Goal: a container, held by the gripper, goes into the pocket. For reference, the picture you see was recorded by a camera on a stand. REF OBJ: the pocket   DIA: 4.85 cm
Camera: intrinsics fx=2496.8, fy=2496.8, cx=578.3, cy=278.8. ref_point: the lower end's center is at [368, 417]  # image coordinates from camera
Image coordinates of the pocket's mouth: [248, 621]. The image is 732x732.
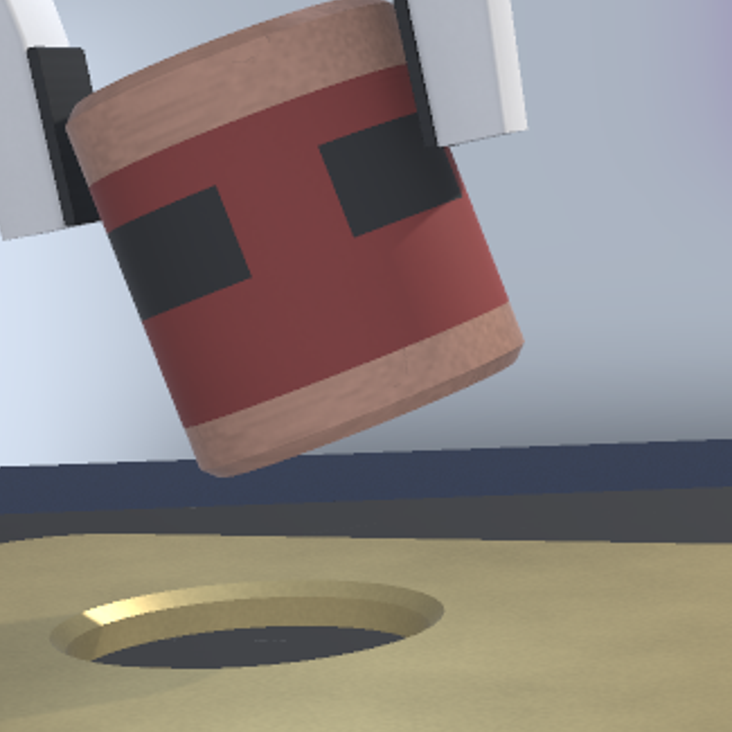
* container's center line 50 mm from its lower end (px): [234, 75]
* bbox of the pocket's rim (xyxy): [65, 582, 429, 665]
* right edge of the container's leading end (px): [515, 359]
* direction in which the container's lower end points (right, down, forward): [0.36, 0.93, 0.04]
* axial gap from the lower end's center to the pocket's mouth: 25.4 mm
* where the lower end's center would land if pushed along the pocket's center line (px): [377, 601]

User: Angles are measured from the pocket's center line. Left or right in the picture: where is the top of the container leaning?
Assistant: Left

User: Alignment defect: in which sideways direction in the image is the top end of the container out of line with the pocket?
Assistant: Left

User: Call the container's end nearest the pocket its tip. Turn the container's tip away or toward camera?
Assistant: away

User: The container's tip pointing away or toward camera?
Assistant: toward

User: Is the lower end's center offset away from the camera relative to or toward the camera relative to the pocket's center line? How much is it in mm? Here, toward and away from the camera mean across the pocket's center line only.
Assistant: away, 7.2 mm

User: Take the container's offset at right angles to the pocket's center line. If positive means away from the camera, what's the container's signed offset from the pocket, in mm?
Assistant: +7.2 mm
